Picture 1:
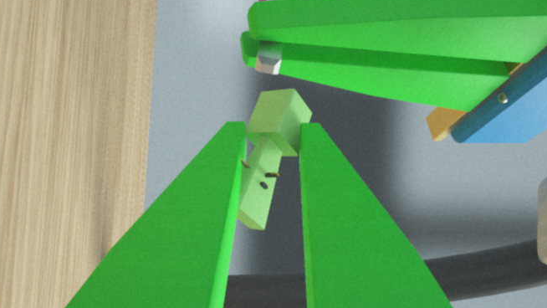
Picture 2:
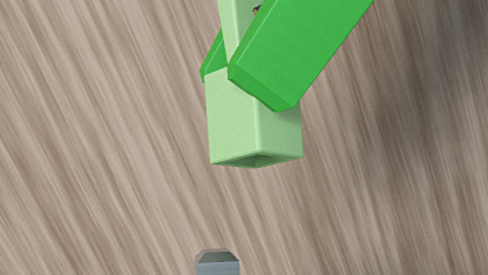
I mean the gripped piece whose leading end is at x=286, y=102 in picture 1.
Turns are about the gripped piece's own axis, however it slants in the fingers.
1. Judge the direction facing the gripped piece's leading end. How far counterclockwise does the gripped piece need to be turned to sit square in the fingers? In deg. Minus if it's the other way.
31

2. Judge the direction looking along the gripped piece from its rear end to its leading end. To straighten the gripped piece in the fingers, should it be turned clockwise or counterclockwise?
Clockwise
